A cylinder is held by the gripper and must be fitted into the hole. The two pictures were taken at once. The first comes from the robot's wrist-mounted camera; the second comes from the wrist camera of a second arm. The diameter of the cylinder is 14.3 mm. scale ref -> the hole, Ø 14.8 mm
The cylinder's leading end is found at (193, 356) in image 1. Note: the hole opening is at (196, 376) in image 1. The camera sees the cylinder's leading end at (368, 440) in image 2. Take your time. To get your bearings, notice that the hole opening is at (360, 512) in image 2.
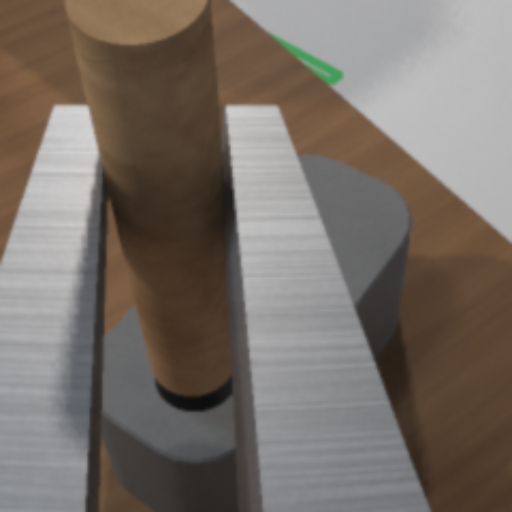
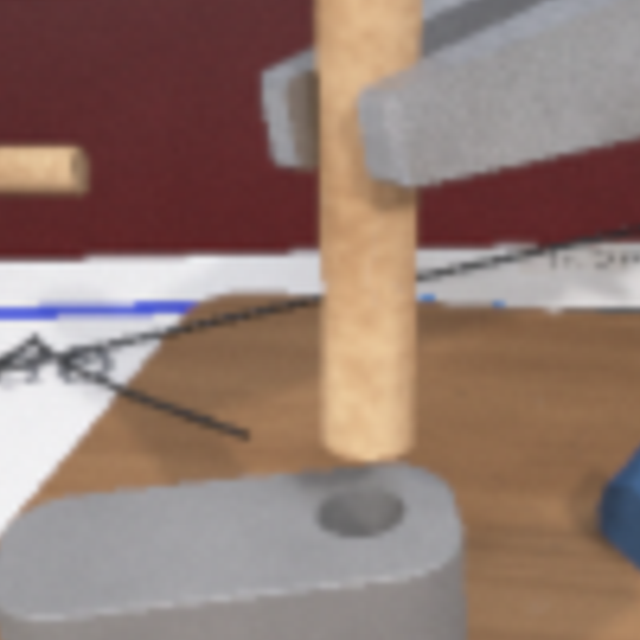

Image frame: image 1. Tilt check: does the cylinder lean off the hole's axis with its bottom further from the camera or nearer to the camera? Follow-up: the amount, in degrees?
further, 7 degrees

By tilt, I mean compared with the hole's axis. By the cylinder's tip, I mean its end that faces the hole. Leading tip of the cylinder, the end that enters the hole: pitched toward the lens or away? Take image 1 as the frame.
Away

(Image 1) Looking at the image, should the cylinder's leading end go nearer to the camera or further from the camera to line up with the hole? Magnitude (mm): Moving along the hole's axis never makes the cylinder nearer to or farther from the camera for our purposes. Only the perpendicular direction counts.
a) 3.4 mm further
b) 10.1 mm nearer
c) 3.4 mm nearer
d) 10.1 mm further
a
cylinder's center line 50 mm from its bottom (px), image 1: (166, 188)
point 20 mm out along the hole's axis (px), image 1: (187, 314)
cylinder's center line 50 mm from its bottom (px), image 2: (369, 125)
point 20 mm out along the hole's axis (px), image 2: (350, 406)
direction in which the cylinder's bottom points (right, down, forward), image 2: [-0.07, 0.87, 0.49]
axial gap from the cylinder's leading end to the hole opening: 12.2 mm
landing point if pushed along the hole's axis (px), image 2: (374, 503)
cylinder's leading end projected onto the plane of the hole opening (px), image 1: (198, 392)

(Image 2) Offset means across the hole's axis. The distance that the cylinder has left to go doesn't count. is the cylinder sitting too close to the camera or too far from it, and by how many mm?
too far from the camera, 2.4 mm

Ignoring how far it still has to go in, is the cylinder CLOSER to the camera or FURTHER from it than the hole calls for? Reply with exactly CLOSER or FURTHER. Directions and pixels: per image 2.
FURTHER
